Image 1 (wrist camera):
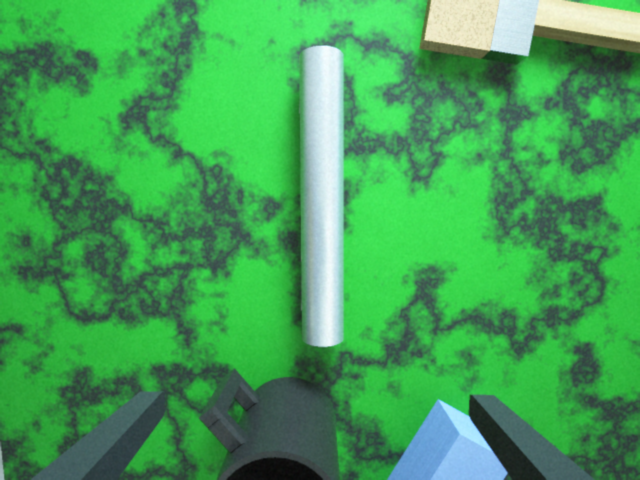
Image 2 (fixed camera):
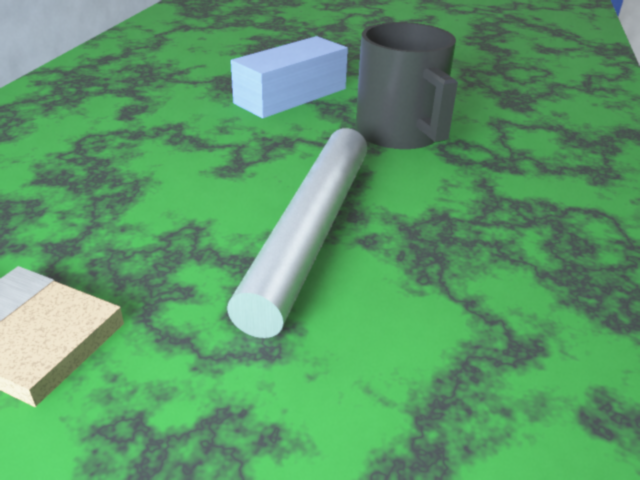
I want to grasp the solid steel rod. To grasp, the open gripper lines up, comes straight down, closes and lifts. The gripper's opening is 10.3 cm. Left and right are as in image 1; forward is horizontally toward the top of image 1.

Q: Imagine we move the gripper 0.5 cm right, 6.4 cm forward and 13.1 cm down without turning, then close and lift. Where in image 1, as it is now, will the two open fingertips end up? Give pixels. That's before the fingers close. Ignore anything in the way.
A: (253, 212) and (396, 213)

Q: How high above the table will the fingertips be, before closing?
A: 0.7 cm

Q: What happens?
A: It's held firmly, and lifts cleanly.

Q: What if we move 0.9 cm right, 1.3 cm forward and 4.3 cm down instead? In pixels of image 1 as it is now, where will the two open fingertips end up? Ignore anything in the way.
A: (226, 321) and (448, 323)

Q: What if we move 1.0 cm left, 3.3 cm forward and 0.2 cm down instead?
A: (134, 303) and (441, 306)
